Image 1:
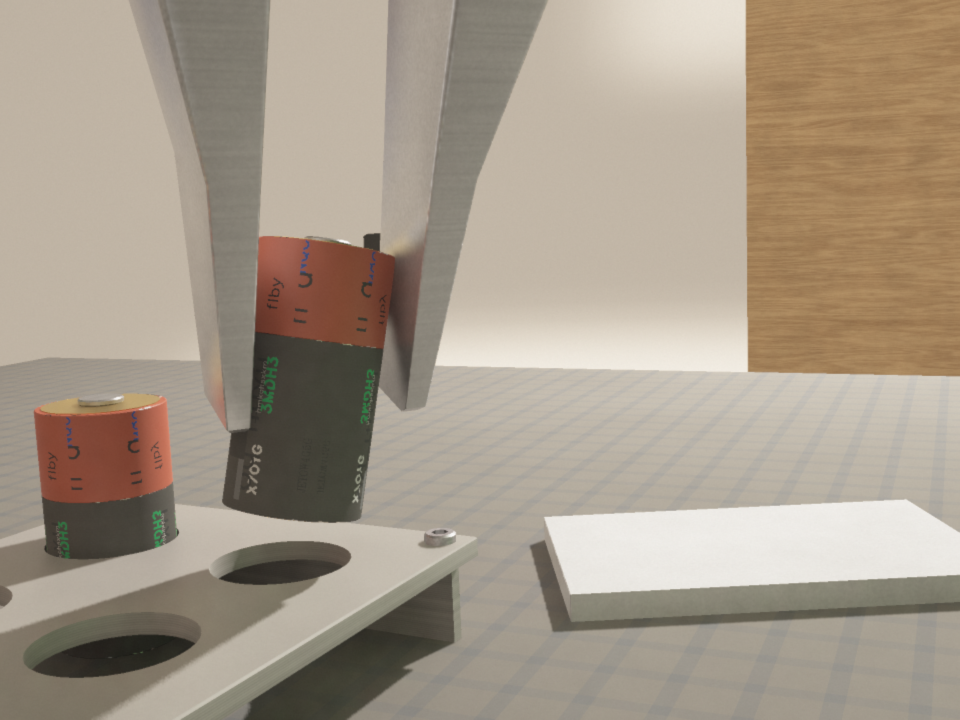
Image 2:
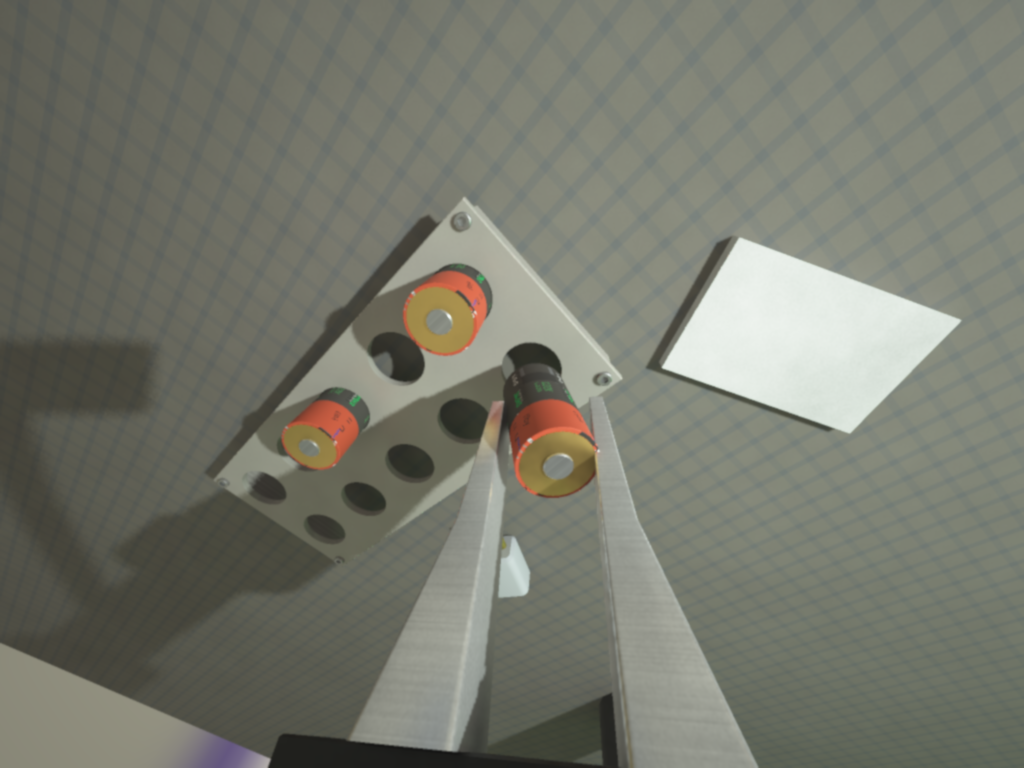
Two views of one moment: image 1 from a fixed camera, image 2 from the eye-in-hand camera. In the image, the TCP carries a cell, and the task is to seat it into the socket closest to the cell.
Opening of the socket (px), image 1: [281, 561]
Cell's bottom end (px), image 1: [291, 510]
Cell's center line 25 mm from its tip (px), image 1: [309, 378]
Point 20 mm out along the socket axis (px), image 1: [274, 459]
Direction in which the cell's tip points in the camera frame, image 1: [-0.13, 0.99, 0.00]
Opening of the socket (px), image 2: [531, 370]
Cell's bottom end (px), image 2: [533, 391]
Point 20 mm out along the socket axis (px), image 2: [527, 393]
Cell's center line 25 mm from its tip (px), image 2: [543, 422]
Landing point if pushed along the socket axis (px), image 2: [535, 379]
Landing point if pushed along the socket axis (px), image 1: [295, 566]
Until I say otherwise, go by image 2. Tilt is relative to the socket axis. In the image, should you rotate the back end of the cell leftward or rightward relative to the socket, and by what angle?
Leftward, 11.5°
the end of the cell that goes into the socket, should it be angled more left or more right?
right
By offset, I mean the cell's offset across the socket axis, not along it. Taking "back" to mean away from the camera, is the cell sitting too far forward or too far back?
too far back
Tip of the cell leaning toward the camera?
No
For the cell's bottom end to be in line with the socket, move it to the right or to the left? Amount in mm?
2.4 mm left
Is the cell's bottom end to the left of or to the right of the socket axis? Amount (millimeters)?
2.4 mm right
